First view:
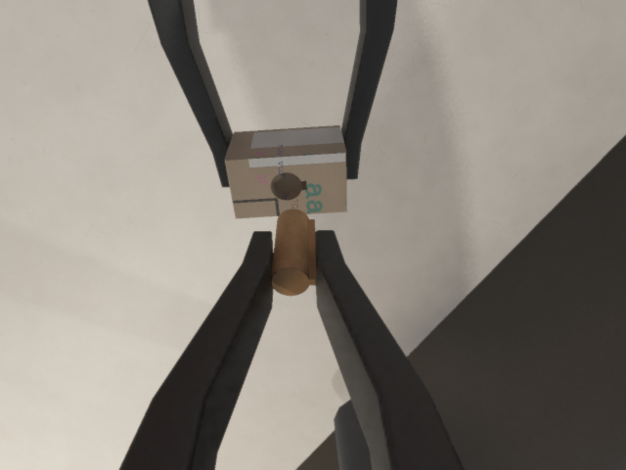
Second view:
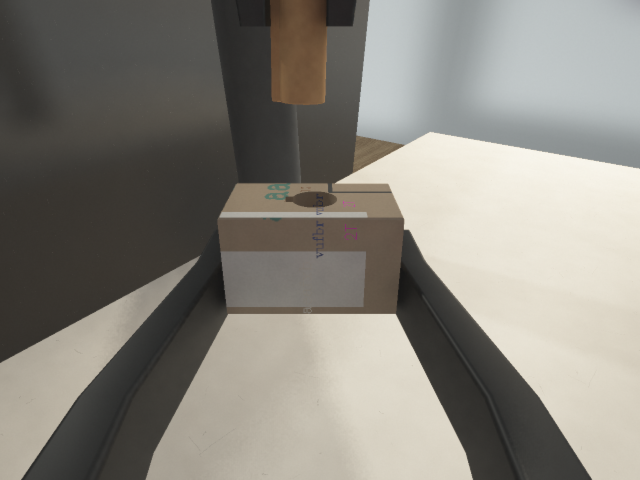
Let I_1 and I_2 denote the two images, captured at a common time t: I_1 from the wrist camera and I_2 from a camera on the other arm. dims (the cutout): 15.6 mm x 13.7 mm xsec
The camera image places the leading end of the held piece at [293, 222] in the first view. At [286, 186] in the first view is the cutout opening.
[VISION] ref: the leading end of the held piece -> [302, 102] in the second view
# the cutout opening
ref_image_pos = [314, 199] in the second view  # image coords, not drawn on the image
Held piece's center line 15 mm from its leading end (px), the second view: [303, 42]
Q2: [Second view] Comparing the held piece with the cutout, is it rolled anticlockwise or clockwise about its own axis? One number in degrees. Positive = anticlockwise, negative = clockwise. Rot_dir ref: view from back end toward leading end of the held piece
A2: -4
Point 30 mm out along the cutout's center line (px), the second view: [314, 95]
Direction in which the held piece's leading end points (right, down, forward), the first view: [-0.01, -0.58, 0.82]
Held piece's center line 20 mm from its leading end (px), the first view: [291, 255]
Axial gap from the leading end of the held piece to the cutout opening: 28.2 mm
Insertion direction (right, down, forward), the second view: [0.00, 0.91, 0.42]
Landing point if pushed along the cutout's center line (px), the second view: [303, 198]
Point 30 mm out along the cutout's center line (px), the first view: [284, 224]
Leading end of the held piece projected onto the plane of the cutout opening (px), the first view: [293, 186]
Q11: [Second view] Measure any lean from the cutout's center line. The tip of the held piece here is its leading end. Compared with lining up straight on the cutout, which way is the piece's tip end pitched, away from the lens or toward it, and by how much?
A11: Toward the lens, 2°
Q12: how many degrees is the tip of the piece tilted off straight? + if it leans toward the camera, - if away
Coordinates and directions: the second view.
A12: +2°
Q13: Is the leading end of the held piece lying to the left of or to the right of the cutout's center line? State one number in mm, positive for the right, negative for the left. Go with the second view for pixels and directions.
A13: -3.2
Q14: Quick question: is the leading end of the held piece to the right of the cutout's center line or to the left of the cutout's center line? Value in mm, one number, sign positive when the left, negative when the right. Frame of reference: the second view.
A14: 3.2
